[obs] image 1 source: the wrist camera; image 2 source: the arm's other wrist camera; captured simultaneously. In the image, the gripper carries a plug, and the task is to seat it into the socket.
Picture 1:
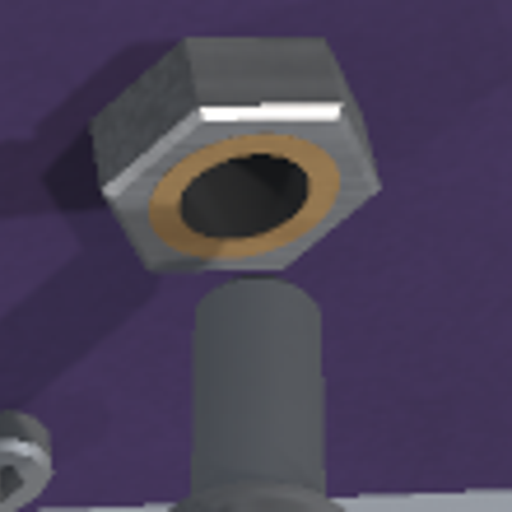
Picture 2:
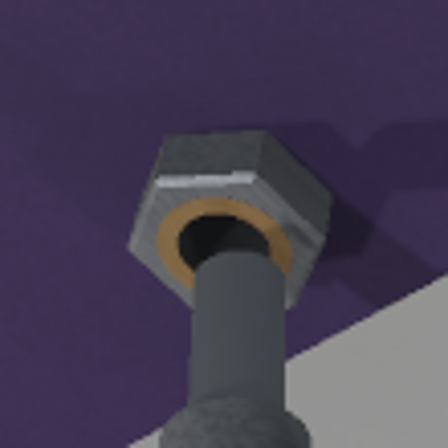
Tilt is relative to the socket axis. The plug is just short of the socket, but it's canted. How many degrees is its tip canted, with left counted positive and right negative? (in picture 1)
-10°
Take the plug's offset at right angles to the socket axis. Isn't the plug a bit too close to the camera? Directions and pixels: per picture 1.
No
